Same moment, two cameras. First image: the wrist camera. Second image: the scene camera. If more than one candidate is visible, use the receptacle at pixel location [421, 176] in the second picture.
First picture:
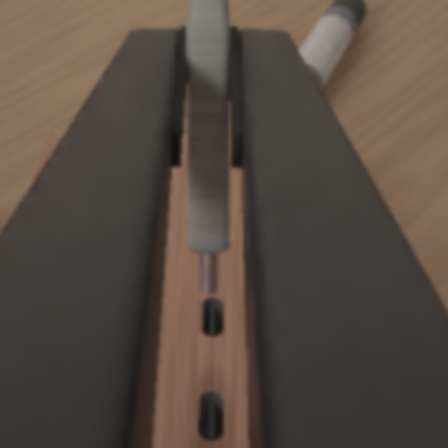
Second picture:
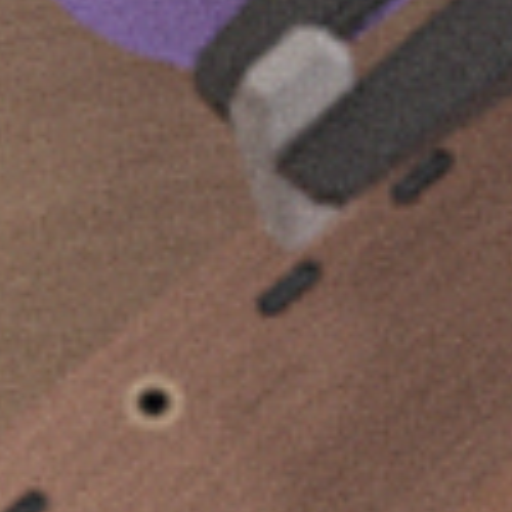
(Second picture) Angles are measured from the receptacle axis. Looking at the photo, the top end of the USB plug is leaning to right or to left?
left
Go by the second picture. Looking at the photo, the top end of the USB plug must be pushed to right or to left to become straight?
right
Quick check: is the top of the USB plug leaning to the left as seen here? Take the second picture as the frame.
Yes.
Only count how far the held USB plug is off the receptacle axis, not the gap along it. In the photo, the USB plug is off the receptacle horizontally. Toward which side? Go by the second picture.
The left side
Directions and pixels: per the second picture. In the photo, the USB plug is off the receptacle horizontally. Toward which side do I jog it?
The right side
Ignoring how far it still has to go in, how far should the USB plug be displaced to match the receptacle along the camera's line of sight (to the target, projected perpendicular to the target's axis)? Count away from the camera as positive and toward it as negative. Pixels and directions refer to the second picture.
+11.4 mm
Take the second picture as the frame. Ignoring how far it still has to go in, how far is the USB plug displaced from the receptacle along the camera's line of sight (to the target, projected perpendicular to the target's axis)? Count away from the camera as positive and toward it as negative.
-11.4 mm
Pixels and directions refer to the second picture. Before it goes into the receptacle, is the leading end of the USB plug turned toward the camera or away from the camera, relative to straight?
away
